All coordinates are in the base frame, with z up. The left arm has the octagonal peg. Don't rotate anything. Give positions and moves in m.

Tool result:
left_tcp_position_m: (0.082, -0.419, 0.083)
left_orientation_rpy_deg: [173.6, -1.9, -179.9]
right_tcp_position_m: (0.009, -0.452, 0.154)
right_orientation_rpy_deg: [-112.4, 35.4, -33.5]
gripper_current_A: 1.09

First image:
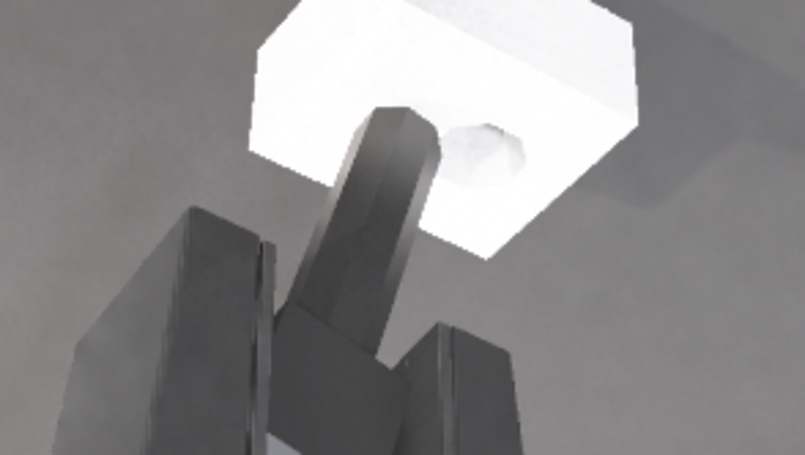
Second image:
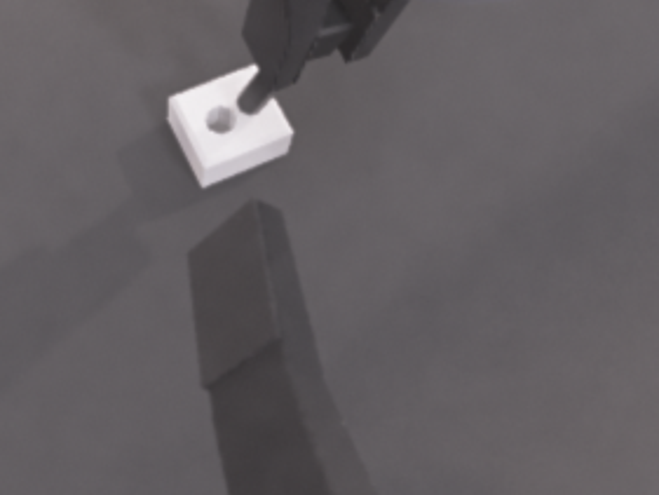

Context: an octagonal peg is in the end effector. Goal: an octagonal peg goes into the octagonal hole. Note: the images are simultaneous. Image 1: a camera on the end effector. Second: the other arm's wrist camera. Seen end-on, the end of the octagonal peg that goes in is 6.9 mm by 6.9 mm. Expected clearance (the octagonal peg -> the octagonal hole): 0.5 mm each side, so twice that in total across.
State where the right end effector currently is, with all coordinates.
(0.009, -0.452, 0.154)
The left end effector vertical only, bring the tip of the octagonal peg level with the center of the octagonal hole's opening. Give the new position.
(0.082, -0.419, 0.081)
